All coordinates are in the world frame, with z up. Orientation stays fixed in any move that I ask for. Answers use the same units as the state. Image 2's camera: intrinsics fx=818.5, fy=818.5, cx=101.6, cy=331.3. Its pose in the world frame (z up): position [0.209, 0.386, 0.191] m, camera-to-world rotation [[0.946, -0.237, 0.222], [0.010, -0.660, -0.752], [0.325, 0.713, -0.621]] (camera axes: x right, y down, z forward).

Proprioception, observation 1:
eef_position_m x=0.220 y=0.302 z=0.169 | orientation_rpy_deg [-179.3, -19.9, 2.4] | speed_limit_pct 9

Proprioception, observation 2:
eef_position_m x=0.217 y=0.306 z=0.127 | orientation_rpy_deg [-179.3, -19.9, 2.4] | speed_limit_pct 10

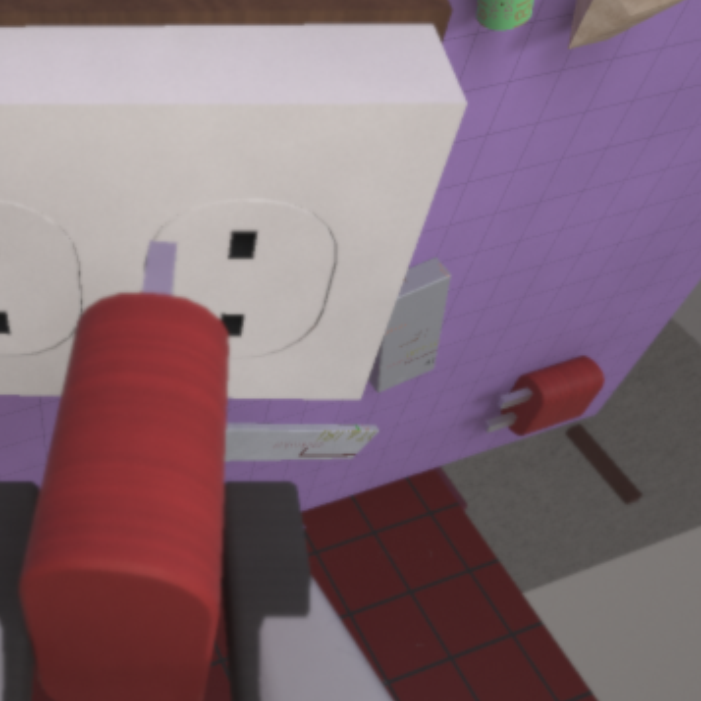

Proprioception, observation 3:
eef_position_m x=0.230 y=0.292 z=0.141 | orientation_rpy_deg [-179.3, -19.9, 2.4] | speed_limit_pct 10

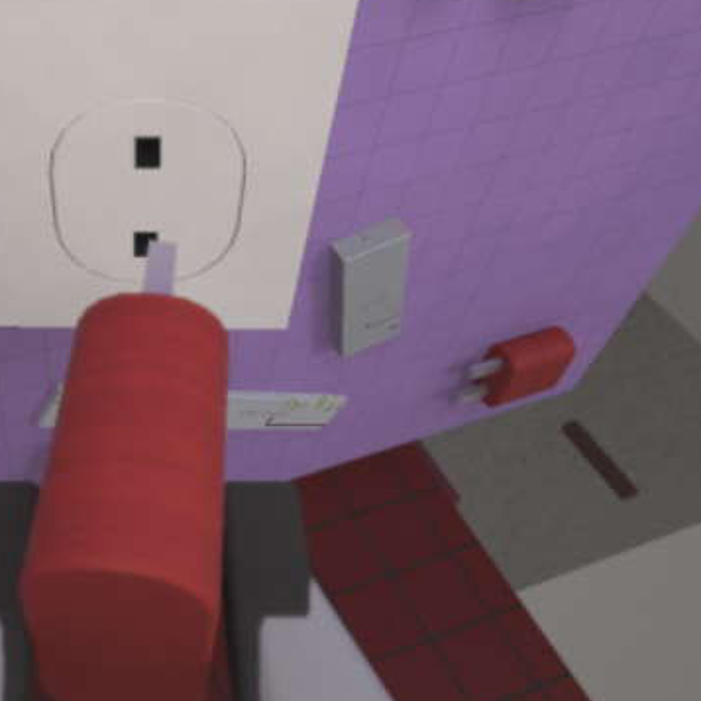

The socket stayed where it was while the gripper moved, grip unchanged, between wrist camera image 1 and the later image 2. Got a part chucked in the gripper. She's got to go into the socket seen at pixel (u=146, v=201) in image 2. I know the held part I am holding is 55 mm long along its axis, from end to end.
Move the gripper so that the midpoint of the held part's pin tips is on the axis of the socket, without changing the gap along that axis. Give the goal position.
x=0.228 y=0.288 z=0.140

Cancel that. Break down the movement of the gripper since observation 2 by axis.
x=0.013 y=-0.014 z=0.014

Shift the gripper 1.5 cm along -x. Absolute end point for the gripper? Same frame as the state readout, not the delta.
x=0.215 y=0.292 z=0.141
